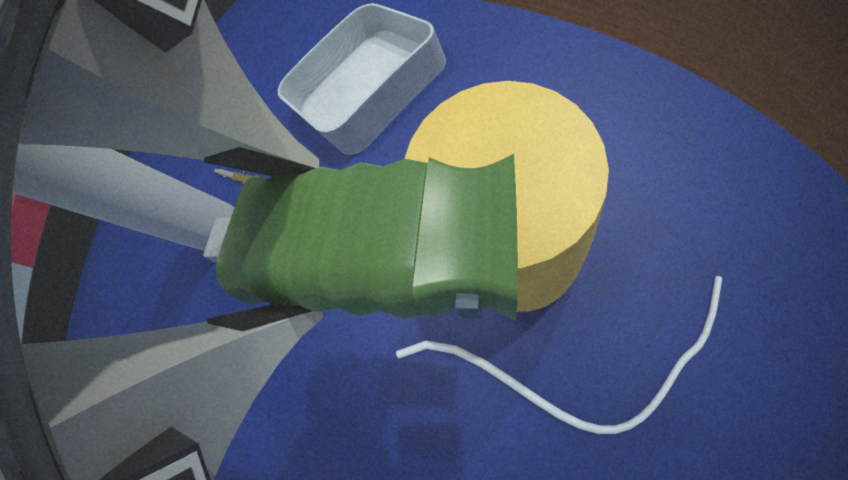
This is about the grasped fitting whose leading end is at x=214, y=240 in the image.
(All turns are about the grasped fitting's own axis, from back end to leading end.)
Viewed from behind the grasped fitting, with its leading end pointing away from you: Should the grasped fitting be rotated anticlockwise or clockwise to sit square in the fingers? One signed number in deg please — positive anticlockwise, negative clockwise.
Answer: 26
